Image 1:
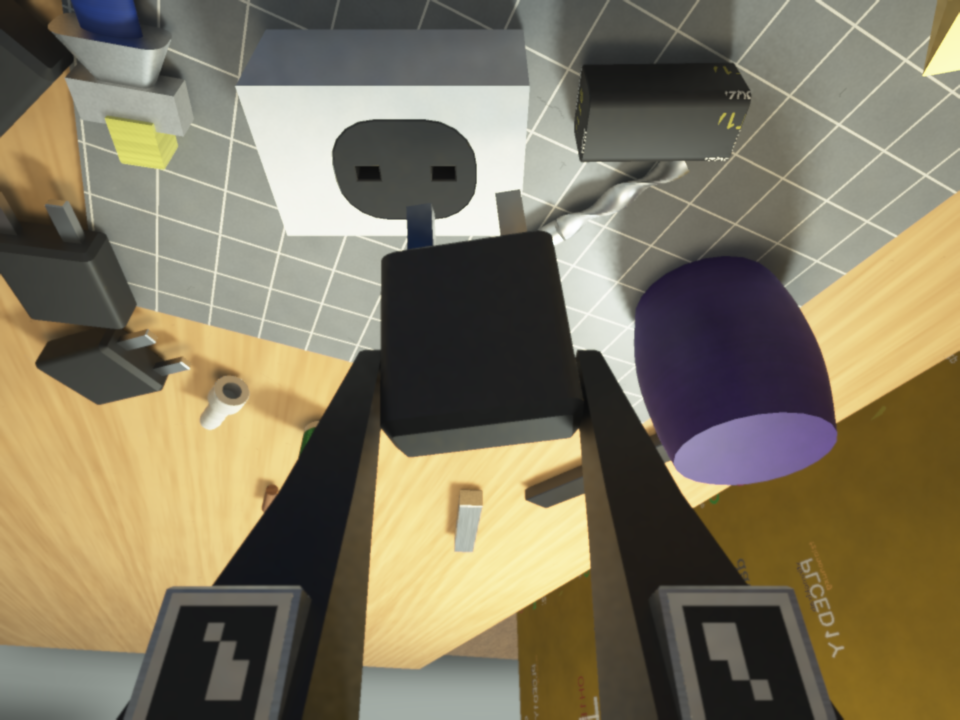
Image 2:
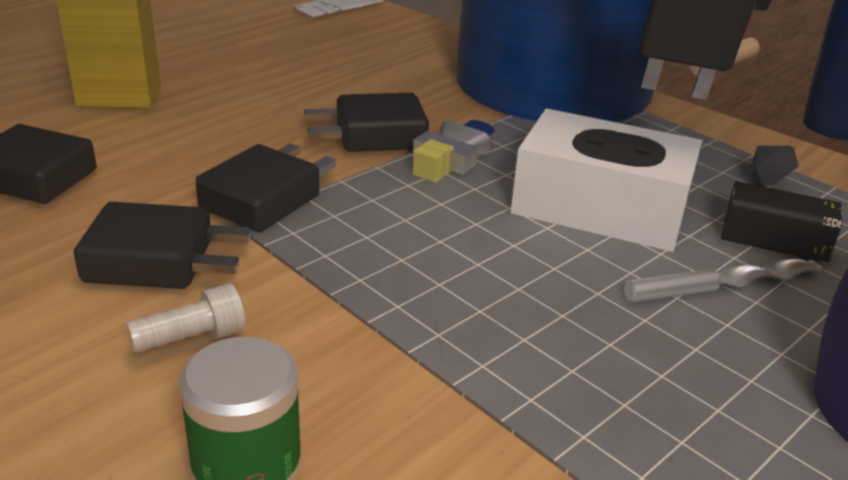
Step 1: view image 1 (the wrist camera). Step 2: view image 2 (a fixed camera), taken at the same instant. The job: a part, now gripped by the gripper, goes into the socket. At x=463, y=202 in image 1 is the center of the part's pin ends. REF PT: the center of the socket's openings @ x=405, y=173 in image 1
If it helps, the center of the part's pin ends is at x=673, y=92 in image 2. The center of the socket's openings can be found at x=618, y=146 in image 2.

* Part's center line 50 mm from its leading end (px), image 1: x=480, y=382
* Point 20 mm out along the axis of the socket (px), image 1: x=399, y=217
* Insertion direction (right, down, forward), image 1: [0.00, -0.79, 0.61]
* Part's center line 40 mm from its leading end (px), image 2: x=699, y=8
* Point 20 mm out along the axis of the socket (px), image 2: x=626, y=106
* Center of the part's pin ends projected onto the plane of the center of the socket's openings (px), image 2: x=661, y=146
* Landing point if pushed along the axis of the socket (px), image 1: x=465, y=142
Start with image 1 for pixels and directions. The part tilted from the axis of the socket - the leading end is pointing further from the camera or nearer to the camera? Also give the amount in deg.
Nearer, 8°
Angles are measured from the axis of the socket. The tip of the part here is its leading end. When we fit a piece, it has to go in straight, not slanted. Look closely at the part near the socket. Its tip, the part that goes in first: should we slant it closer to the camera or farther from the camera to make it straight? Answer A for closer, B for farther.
B
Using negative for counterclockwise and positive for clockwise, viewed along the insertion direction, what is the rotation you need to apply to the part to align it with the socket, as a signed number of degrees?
+8°
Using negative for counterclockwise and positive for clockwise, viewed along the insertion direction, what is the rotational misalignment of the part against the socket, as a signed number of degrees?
-8°
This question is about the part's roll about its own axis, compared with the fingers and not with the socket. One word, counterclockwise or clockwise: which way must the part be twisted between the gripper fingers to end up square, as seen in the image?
clockwise
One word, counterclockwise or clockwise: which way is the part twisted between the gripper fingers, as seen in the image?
counterclockwise
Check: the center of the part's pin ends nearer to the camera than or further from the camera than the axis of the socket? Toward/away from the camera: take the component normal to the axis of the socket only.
Nearer
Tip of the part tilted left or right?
Left
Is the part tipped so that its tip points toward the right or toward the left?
Its tip points toward the left.
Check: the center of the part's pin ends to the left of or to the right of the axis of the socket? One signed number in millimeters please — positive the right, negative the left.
16.1
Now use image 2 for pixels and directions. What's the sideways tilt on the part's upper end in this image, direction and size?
Right, 4°
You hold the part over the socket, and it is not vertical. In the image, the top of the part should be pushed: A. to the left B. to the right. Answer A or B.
A
